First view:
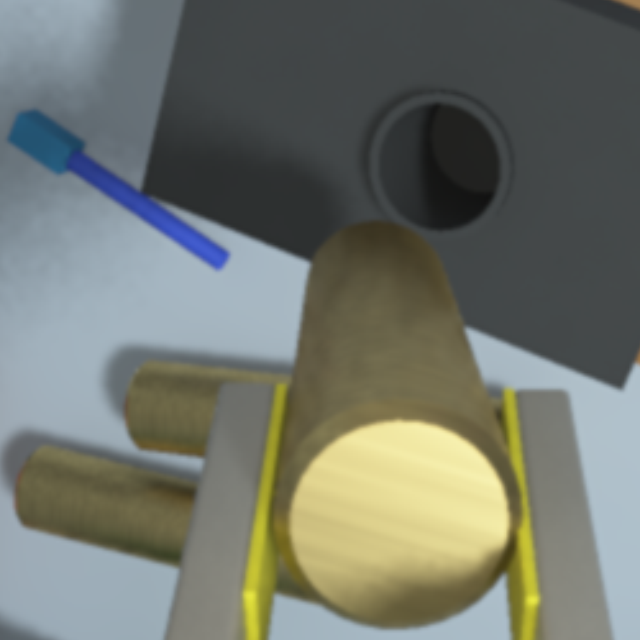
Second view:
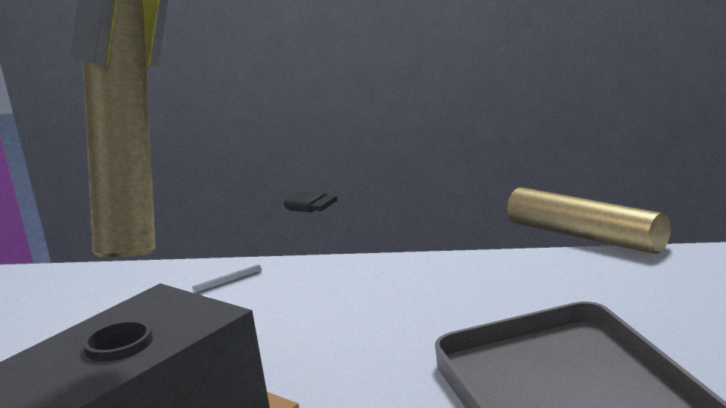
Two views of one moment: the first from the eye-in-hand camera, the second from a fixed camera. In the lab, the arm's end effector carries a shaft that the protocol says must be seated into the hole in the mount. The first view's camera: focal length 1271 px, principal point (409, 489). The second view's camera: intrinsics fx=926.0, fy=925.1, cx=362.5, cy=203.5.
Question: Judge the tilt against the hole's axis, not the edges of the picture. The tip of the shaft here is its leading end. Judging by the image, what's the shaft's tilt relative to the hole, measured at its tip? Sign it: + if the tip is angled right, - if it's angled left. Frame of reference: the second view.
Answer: -9.5°
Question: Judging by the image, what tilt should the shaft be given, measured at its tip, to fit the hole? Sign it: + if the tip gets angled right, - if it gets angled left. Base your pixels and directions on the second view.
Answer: 9.5°
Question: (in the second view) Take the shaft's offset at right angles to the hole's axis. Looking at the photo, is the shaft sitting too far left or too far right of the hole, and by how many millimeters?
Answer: Too far right, 12.0 mm
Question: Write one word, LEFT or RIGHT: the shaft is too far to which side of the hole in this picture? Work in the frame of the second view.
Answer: RIGHT
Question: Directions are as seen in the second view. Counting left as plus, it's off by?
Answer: -12.0 mm
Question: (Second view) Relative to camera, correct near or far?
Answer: Far
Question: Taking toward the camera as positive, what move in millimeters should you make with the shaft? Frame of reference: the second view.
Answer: -12.8 mm
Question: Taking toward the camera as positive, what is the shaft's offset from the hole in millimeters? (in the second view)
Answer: 12.8 mm
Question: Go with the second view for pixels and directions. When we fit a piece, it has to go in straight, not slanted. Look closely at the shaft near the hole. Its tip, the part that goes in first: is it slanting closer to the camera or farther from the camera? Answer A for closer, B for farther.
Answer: A
